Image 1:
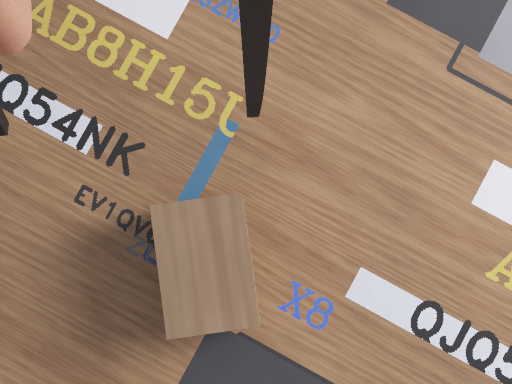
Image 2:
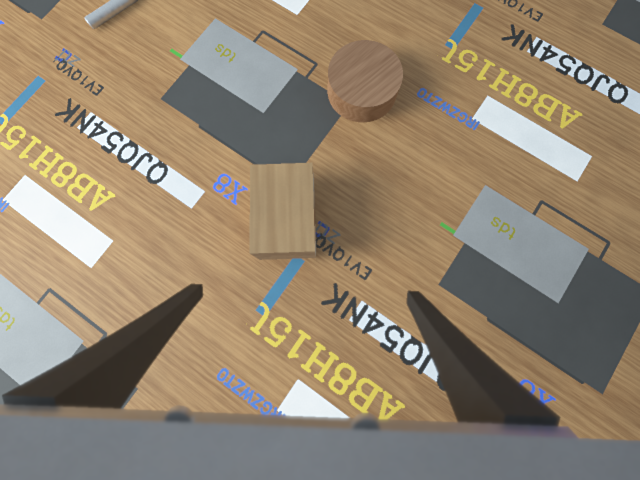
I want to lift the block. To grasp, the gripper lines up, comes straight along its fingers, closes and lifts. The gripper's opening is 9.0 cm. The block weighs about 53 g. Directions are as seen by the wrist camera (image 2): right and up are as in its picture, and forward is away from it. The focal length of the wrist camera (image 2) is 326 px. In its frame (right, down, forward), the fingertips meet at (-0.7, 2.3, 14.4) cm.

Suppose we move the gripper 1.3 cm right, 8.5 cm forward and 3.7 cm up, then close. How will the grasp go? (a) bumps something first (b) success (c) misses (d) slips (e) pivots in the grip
a
